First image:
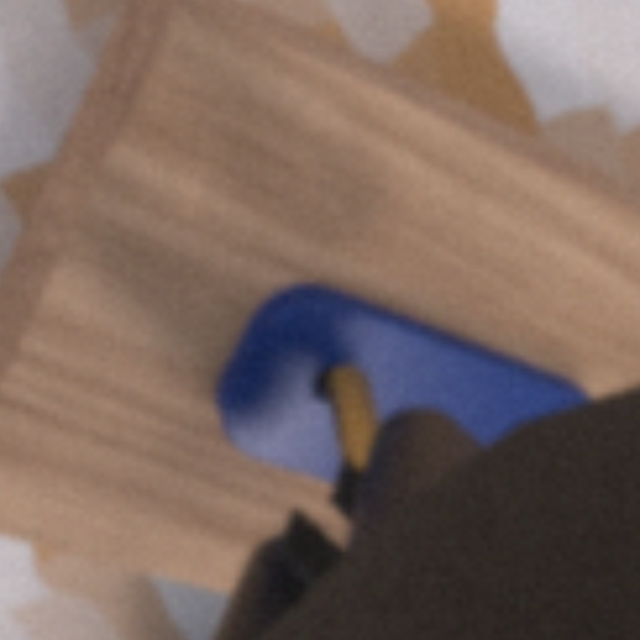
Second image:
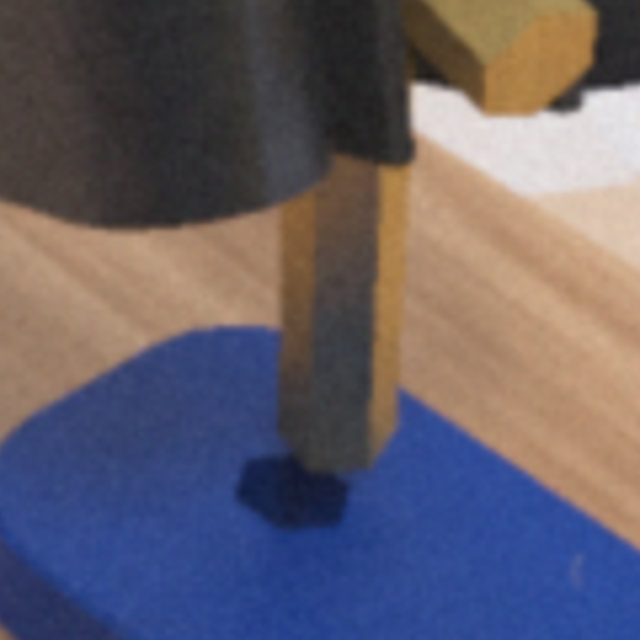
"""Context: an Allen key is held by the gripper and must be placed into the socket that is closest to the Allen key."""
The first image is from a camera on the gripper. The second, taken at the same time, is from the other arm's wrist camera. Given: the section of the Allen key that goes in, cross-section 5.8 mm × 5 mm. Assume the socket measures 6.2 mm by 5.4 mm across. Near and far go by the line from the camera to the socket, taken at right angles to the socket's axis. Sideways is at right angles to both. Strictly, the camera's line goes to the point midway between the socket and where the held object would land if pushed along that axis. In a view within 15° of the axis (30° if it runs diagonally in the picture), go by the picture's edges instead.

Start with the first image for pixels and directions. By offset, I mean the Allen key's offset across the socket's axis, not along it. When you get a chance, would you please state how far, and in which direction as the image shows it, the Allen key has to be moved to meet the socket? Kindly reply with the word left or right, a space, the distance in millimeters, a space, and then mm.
left 2.1 mm

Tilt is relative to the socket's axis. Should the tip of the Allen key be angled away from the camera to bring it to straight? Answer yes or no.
yes

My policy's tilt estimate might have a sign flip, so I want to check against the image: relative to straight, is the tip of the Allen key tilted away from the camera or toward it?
The tip is tilted toward the camera.

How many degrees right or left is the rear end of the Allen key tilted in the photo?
12° left.

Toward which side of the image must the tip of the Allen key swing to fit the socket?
Left

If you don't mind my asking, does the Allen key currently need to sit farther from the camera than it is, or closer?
farther

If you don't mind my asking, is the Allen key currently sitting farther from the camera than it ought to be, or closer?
closer

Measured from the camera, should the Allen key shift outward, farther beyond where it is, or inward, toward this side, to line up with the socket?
Outward

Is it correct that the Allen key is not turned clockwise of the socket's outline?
No

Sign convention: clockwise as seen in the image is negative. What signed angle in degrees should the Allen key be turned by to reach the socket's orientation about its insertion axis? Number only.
15

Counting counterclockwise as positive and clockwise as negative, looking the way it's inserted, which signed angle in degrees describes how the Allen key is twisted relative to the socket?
-15°
